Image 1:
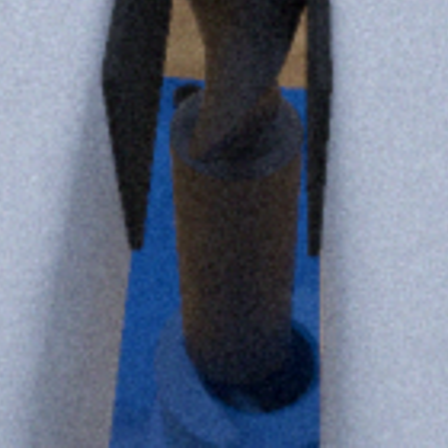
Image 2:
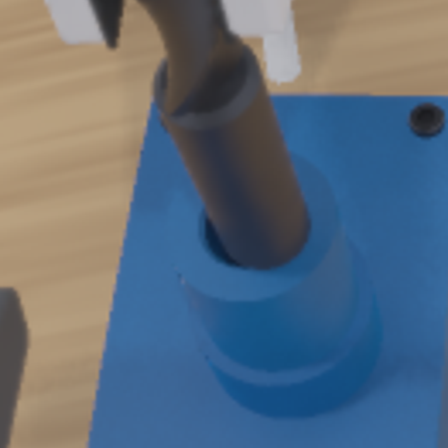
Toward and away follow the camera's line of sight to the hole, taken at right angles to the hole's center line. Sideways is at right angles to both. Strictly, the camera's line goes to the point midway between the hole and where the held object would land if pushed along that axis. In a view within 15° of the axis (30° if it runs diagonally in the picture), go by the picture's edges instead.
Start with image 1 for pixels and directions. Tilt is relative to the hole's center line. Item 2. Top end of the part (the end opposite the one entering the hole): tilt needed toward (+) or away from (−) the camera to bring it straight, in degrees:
4°
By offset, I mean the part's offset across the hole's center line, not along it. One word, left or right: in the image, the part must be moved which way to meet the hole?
right
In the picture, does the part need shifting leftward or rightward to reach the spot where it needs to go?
It needs shifting rightward.
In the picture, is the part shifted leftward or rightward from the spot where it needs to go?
It's shifted leftward.
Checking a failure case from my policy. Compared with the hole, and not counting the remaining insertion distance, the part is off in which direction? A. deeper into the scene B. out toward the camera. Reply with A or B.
A
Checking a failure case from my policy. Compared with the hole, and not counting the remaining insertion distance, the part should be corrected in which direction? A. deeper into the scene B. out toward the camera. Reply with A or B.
B
